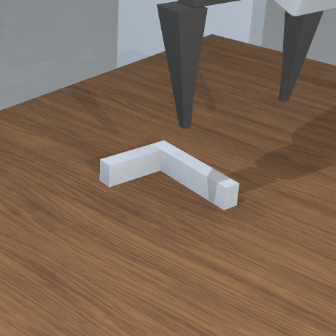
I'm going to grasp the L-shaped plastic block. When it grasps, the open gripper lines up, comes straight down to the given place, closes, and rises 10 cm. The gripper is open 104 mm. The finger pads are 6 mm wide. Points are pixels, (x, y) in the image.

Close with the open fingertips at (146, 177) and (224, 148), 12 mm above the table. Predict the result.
It's held firmly, and lifts cleanly.
